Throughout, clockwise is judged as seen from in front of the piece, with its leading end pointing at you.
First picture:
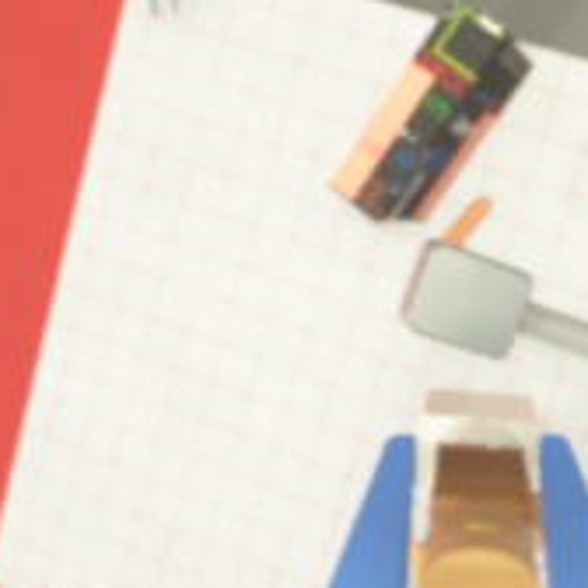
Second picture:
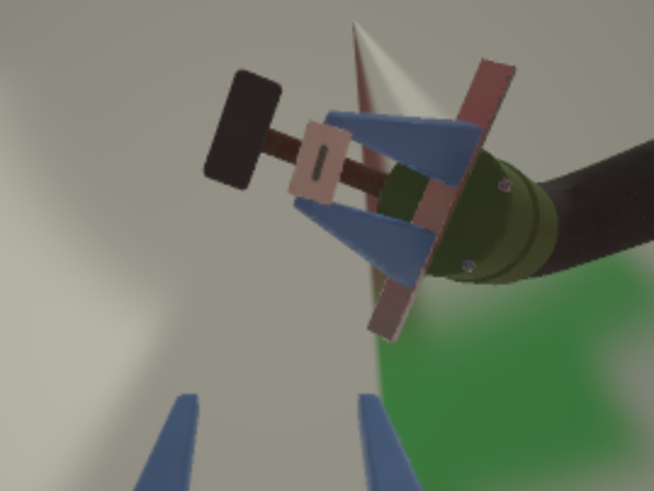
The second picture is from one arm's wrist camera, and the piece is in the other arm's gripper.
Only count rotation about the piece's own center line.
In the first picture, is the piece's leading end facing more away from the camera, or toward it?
away
